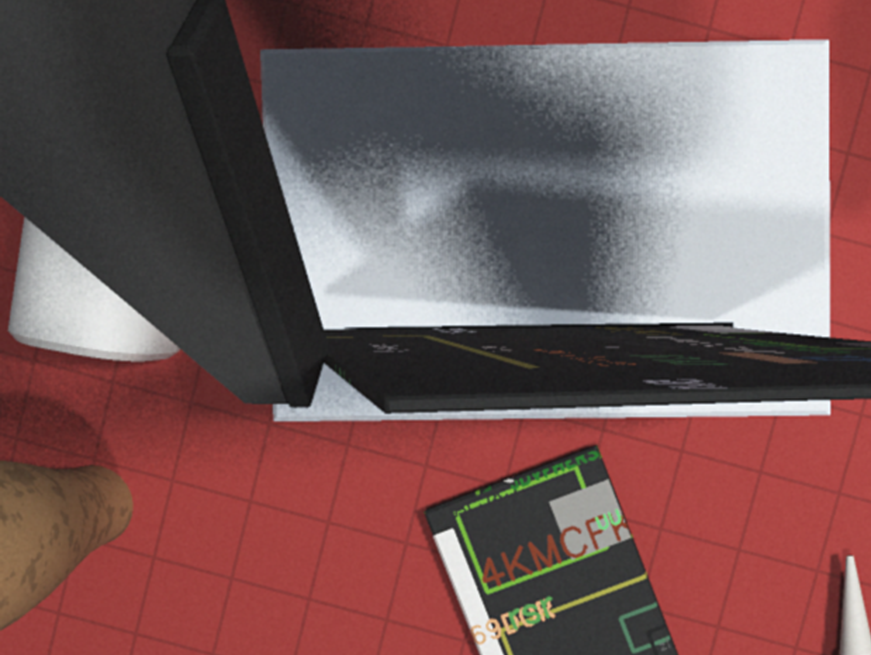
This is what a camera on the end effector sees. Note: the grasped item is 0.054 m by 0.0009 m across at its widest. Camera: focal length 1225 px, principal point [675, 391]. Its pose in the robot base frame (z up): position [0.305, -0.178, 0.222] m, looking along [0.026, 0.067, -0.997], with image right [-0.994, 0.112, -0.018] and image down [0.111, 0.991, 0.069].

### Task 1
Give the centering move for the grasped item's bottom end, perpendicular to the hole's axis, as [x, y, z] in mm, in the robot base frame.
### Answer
[0.0, 0.1, 0.0]
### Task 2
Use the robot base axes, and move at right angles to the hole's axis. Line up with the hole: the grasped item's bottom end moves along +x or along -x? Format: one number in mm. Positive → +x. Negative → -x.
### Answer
0.0
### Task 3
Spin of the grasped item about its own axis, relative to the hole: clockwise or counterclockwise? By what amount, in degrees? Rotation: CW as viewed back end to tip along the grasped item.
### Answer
clockwise, 1°
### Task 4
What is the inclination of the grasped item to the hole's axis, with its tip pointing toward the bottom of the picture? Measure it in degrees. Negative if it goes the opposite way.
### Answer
-1
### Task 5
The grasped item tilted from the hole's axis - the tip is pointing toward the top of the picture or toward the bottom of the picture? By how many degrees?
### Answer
up, 1°
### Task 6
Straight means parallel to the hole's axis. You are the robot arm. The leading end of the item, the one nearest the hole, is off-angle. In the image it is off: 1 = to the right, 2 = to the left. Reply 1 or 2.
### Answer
2
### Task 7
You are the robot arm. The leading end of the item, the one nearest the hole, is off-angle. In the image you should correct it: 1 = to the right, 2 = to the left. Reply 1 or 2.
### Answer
1
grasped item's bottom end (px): [518, 331]
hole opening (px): [538, 329]
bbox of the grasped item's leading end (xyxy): [303, 326, 709, 336]
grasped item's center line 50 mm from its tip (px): [651, 355]
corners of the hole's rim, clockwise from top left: [351, 326], [726, 322], [726, 331], [351, 336]
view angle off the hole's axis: 8°
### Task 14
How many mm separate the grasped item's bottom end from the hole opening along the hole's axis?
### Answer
Hard to tell from nearly end-on: probably 3 to 21 mm. A look from the side would help.
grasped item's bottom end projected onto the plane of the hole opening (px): [538, 328]
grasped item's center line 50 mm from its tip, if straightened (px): [431, 342]
